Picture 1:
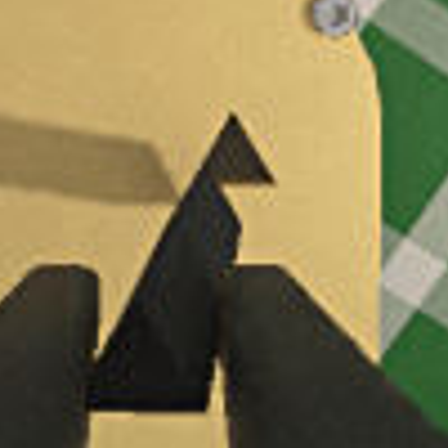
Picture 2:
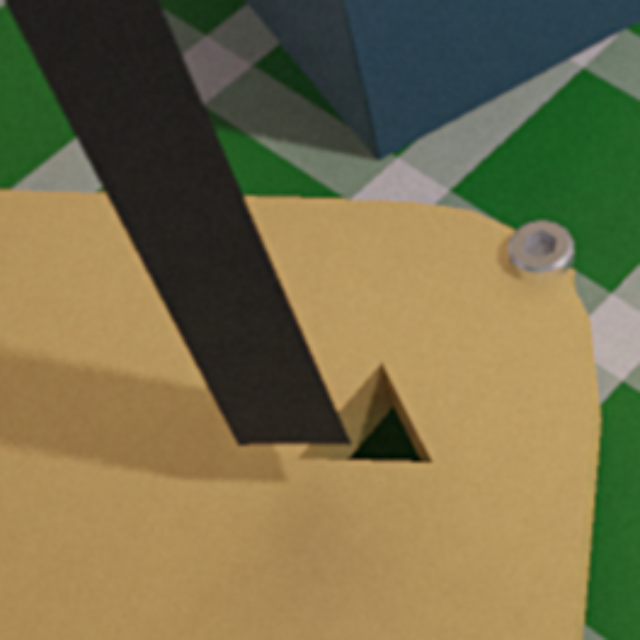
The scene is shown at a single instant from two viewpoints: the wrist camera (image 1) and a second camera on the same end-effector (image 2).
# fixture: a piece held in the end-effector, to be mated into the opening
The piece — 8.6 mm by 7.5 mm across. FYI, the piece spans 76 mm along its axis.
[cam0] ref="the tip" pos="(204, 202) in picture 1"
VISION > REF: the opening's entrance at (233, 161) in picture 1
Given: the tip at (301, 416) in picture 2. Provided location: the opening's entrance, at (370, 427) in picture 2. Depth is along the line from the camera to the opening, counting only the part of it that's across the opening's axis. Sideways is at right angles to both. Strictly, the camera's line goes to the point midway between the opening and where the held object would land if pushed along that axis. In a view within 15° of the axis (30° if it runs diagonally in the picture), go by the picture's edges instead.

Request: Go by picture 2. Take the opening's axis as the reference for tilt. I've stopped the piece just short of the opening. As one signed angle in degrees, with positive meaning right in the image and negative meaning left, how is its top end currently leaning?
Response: -3°
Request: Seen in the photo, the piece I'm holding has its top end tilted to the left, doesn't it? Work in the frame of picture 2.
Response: Yes
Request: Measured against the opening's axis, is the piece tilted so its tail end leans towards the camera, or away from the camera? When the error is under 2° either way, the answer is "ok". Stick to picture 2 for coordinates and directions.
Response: Away
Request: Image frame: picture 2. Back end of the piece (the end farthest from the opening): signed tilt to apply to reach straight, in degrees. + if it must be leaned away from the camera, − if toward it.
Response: -4°
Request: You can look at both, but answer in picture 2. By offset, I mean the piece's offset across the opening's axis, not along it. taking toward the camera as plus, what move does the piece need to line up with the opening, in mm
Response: -2 mm
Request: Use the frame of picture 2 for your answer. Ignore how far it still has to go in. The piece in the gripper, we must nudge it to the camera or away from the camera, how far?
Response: Away from the camera, 2 mm.
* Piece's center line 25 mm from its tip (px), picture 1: (190, 240)
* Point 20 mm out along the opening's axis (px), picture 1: (242, 191)
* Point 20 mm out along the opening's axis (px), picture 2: (326, 278)
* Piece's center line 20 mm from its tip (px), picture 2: (221, 245)
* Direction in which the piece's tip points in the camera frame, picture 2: [0.08, 0.63, 0.77]
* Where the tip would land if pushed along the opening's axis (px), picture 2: (318, 465)
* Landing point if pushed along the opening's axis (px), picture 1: (202, 191)
